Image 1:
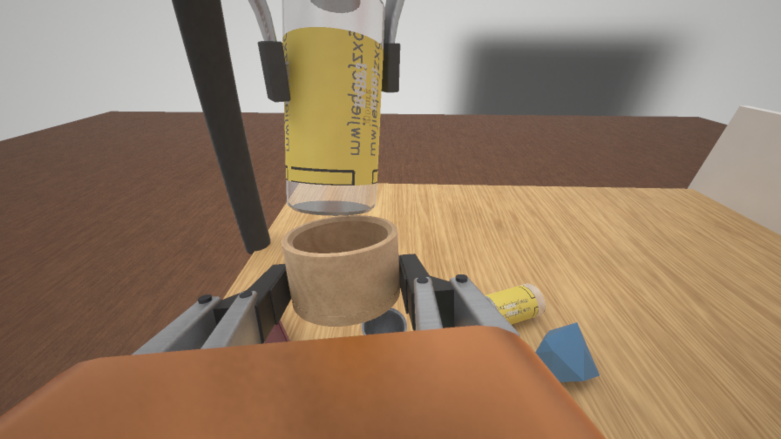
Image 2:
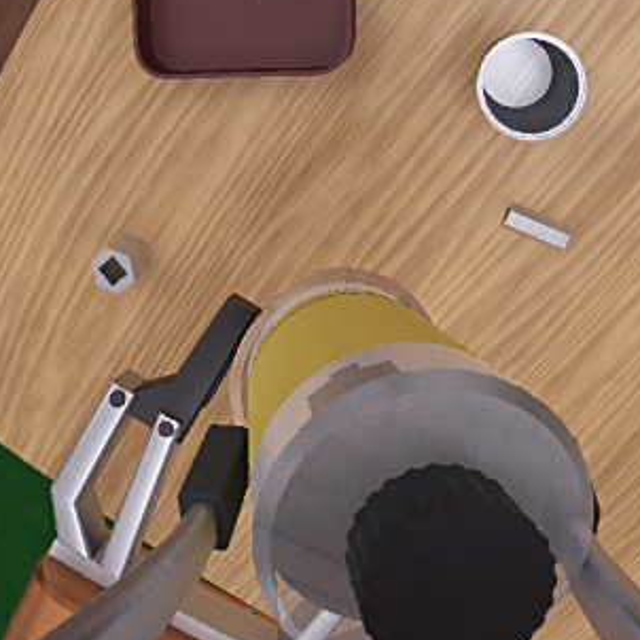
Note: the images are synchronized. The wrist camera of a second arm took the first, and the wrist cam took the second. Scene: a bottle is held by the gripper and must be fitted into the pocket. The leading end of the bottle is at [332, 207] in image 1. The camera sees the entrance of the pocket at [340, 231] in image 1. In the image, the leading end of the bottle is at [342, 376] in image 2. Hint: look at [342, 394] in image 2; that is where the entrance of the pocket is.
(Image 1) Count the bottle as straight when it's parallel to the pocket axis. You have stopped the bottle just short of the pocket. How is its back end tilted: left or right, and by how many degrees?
Right, 6.9°

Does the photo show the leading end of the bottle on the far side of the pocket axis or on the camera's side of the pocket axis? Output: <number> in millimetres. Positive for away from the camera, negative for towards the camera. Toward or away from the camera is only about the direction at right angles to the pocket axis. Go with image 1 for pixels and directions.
6.6

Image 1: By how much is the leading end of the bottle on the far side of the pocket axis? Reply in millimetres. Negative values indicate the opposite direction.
6.6

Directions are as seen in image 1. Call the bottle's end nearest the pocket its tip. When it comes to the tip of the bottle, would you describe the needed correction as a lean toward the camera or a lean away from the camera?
Away
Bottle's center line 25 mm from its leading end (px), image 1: [333, 154]
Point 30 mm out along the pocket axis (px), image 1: [333, 168]
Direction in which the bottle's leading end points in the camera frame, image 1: [-0.05, 0.97, 0.23]
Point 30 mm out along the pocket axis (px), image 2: [340, 433]
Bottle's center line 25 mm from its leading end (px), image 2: [358, 406]
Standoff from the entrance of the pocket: 10.8 mm
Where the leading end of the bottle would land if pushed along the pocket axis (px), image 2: [343, 365]
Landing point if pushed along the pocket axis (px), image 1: [334, 228]
